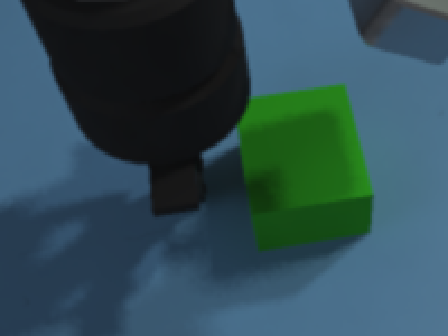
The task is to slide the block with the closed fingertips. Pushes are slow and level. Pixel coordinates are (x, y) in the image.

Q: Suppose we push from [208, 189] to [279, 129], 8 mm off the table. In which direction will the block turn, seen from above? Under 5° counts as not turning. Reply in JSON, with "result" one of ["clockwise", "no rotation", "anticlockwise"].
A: {"result": "clockwise"}
